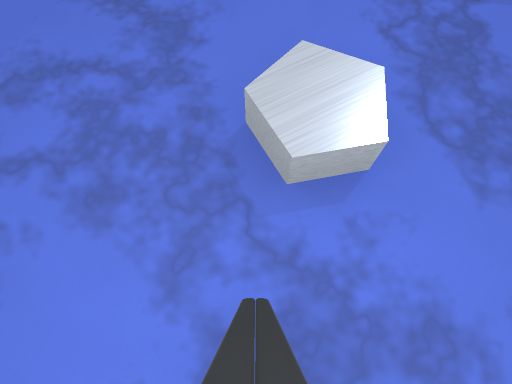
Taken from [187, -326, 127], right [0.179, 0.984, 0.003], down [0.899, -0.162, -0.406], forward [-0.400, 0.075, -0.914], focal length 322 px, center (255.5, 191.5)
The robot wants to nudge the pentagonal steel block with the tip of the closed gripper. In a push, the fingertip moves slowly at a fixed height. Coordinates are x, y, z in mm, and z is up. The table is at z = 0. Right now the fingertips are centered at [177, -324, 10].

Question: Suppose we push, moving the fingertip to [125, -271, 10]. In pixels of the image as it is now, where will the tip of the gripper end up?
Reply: [357, 152]

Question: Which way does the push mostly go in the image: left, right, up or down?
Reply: up

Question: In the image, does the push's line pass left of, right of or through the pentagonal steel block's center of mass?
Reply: Right of it

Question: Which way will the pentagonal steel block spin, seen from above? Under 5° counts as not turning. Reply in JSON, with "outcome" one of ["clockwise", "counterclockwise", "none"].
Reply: {"outcome": "counterclockwise"}
